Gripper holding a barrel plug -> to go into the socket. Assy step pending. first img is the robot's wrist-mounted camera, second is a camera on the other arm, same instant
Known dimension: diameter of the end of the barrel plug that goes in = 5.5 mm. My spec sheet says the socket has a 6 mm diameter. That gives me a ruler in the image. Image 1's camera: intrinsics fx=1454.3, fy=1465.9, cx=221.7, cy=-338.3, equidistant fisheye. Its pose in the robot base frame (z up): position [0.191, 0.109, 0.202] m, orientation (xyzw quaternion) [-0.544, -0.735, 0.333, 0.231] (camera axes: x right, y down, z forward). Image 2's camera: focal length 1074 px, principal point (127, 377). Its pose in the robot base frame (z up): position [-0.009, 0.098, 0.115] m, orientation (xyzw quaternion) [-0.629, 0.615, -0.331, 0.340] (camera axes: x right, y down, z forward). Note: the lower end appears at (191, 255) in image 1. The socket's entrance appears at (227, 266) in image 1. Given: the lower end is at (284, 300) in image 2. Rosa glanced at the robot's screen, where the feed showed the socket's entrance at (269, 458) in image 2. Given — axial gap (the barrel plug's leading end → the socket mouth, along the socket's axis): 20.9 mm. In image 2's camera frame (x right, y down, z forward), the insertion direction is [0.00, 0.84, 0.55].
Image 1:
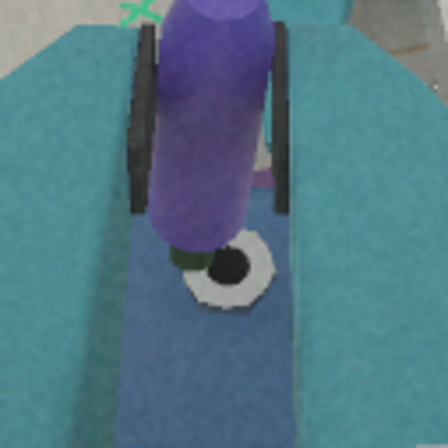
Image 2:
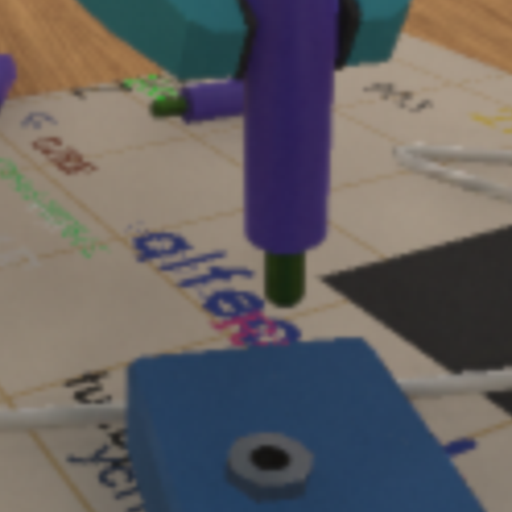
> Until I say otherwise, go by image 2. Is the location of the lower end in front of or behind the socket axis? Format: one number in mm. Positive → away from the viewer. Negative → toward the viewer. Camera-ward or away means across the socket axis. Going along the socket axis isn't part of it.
+8.8
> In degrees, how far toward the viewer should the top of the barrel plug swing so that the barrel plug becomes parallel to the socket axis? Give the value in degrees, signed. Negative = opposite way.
-5.6
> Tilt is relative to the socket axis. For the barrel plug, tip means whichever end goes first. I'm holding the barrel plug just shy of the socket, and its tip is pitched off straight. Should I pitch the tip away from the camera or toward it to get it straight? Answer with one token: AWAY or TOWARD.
TOWARD
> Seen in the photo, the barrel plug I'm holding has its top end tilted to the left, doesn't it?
Yes
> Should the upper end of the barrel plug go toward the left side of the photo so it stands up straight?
No
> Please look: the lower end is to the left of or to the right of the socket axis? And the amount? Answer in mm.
0.1 mm right
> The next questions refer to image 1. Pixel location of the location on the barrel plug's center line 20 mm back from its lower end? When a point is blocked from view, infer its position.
(201, 168)
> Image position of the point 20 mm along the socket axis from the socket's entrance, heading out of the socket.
(224, 199)
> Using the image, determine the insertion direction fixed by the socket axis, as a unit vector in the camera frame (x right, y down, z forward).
[0.02, 0.74, 0.67]
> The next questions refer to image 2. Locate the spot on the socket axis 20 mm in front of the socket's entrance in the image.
(280, 338)
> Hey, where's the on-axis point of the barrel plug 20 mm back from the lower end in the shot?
(286, 170)
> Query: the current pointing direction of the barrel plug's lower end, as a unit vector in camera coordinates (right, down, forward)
[0.08, 0.78, 0.62]
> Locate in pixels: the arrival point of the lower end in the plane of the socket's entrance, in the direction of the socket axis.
(273, 422)
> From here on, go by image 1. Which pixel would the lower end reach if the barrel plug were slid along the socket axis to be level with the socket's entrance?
(197, 320)
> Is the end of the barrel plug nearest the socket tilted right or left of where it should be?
left
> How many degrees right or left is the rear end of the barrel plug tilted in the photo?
5.7° right.
